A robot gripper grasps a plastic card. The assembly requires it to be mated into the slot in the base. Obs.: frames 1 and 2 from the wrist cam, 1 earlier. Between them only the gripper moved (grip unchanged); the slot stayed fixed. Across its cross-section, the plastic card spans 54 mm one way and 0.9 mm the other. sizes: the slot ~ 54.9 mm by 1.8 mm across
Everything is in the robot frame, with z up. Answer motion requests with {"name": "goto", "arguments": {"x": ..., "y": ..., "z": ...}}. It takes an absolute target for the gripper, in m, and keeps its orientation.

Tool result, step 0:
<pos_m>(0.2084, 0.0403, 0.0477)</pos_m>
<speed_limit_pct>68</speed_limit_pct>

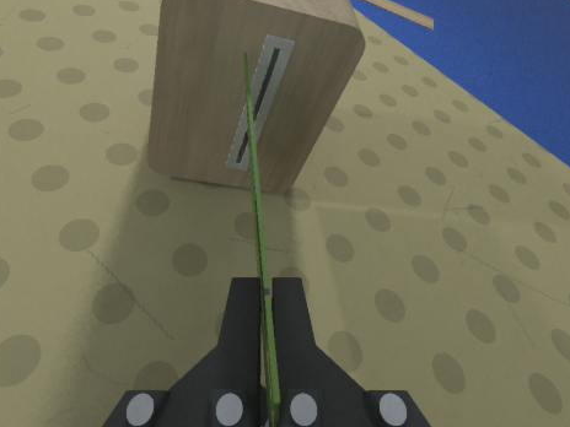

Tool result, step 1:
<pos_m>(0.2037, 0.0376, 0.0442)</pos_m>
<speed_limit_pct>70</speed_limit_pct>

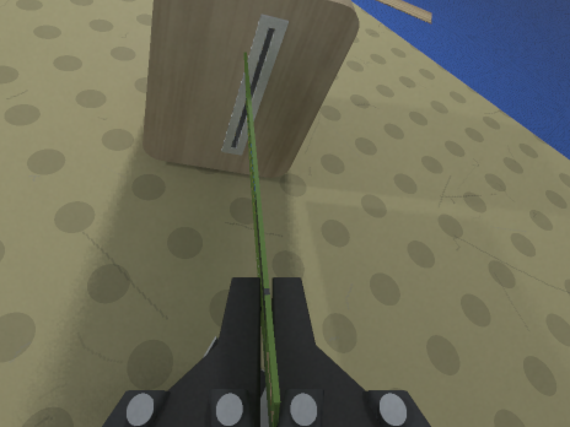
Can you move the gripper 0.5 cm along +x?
{"name": "goto", "arguments": {"x": 0.2087, "y": 0.0376, "z": 0.0442}}

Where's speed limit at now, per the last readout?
70%

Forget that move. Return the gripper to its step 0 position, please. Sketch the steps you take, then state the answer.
Now at (0.2037, 0.0376, 0.0442)
Move by (0.0047, 0.0027, 0.0035)
x: 0.2037 + 0.0047 = 0.2084
y: 0.0376 + 0.0027 = 0.0403
z: 0.0442 + 0.0035 = 0.0477
Answer: {"name": "goto", "arguments": {"x": 0.2084, "y": 0.0403, "z": 0.0477}}
